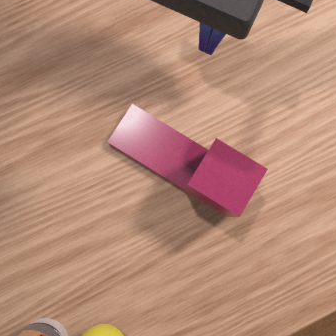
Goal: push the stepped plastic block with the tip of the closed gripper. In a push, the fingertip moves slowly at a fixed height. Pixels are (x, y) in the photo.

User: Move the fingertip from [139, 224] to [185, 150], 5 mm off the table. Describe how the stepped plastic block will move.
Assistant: It slides, and turns clockwise by about 35° (seen from above).
